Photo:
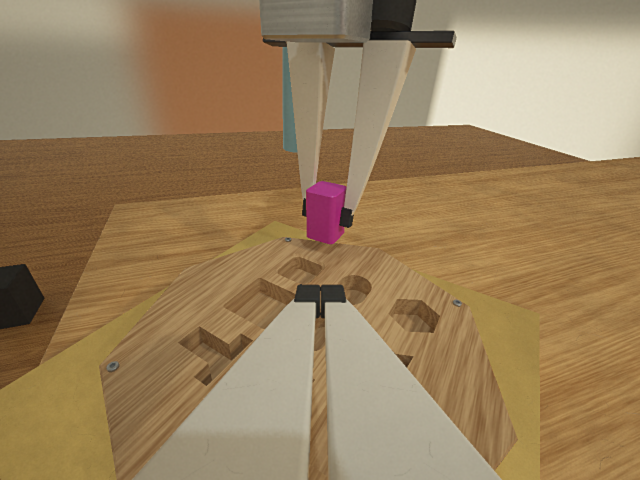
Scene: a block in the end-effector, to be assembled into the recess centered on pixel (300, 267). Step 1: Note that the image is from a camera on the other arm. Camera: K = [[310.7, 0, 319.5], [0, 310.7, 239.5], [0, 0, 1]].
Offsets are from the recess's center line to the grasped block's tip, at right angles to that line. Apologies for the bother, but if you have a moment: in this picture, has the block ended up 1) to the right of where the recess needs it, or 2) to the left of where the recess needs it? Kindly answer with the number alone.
1
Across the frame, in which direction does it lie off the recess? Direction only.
right
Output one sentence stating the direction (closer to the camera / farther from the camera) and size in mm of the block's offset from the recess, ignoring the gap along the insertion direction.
The block is 29.4 mm farther from the camera.
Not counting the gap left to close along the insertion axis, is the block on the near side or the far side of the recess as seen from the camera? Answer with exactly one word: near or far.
far
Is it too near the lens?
No
